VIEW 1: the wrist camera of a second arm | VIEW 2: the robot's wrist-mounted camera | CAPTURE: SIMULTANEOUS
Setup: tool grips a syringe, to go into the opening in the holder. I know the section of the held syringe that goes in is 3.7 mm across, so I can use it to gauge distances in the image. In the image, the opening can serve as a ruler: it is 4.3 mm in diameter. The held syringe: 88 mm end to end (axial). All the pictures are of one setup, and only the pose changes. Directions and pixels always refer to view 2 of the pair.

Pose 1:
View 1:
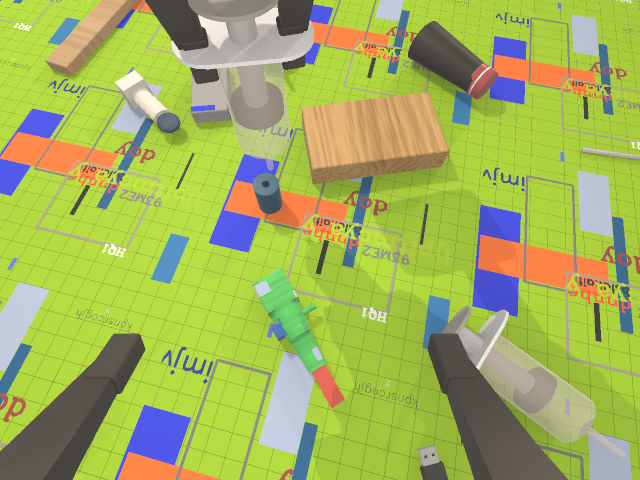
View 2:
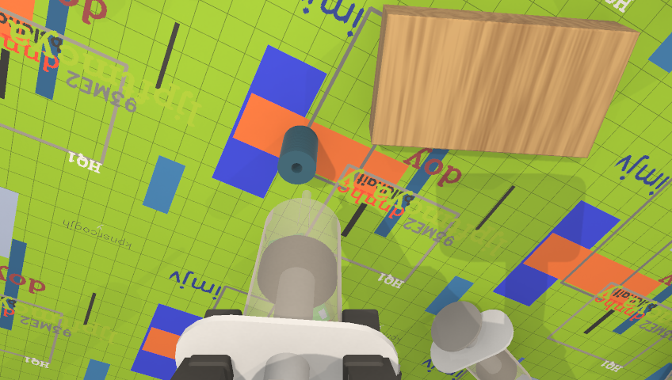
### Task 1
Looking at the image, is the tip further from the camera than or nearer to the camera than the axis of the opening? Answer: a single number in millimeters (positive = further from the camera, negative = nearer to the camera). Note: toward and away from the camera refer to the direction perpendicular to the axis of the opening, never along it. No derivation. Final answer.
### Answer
0.4

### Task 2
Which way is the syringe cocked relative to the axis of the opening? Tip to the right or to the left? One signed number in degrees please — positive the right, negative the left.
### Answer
0

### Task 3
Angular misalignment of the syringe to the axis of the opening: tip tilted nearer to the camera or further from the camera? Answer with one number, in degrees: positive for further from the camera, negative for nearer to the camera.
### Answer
3

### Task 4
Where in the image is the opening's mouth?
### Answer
(296, 168)

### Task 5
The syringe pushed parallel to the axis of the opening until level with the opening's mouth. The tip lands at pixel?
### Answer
(309, 170)

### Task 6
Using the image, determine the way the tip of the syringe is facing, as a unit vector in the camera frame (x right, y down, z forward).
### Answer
[0.00, -0.50, 0.86]

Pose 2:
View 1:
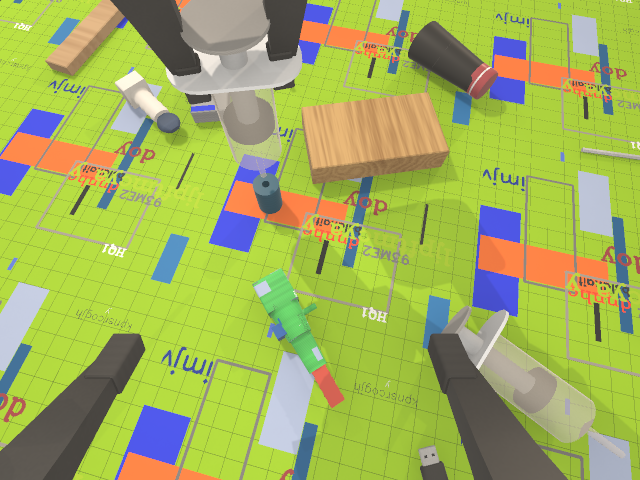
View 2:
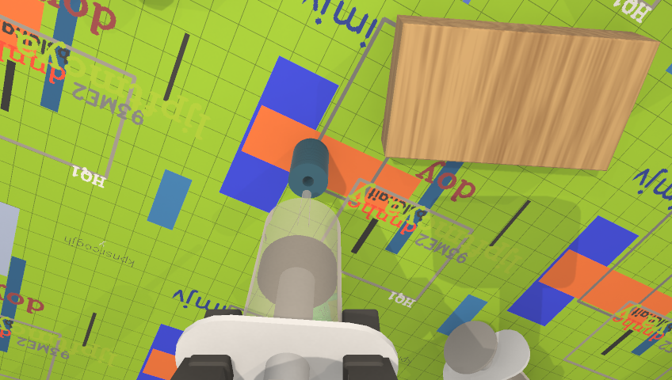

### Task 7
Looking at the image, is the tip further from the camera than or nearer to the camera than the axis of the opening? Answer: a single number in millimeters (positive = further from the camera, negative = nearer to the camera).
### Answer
0.0

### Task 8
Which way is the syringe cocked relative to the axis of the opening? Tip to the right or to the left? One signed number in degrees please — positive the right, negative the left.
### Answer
0

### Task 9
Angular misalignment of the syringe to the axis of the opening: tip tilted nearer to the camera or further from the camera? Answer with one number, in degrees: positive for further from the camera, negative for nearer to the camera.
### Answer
0

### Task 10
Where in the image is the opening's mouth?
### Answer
(308, 181)

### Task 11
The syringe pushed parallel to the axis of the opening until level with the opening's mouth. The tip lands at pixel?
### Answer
(308, 181)

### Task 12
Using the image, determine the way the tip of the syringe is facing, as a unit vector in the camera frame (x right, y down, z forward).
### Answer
[0.00, -0.50, 0.86]

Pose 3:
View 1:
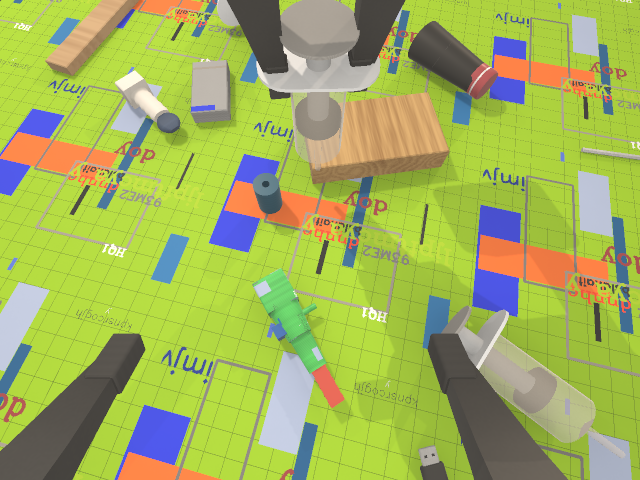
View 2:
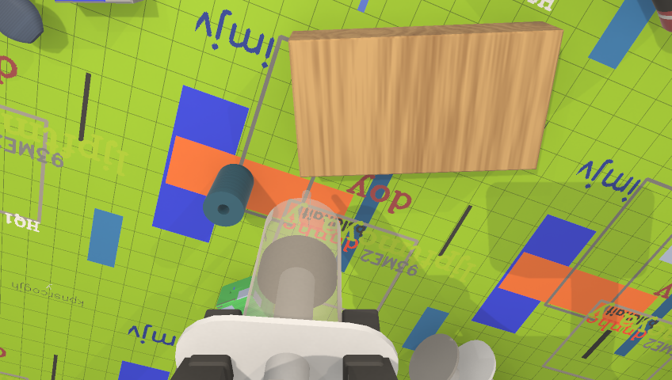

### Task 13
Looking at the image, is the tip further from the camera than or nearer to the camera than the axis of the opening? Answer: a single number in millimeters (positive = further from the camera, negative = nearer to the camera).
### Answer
-15.3

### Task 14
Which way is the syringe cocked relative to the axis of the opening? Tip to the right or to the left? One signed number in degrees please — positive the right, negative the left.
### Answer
0

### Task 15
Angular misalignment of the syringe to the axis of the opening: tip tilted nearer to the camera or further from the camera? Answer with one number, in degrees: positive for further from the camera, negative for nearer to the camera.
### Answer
-1

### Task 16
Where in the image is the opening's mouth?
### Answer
(223, 209)

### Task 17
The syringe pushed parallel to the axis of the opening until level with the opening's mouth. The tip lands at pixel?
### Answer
(306, 193)

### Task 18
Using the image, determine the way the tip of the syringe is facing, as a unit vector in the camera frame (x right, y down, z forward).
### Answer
[0.00, -0.50, 0.86]

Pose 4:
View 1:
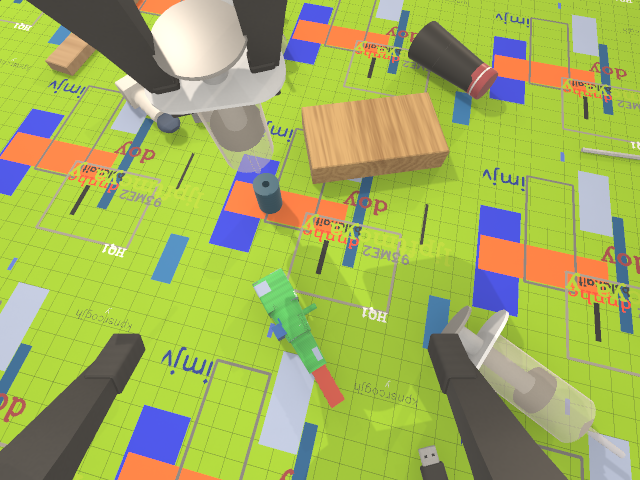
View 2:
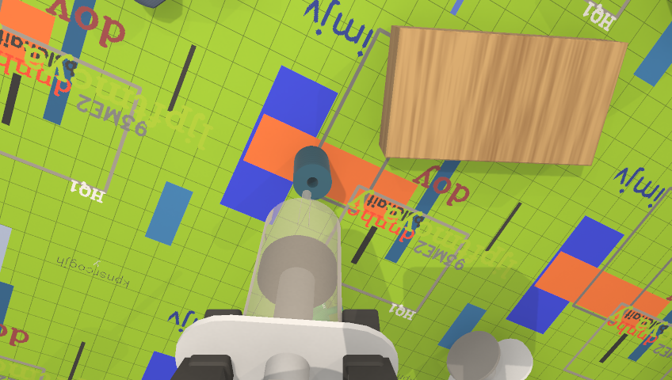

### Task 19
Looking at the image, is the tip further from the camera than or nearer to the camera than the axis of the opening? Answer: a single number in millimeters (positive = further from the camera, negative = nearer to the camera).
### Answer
-0.9

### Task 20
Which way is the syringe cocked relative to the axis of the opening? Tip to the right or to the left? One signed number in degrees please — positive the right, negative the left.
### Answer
4

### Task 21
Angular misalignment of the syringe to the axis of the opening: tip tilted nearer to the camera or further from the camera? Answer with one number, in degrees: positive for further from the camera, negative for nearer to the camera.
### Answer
-7

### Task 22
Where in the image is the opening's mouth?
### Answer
(312, 182)

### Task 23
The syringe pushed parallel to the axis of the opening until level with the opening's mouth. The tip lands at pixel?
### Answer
(306, 180)

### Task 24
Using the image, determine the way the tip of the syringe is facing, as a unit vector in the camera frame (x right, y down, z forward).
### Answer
[0.00, -0.50, 0.86]
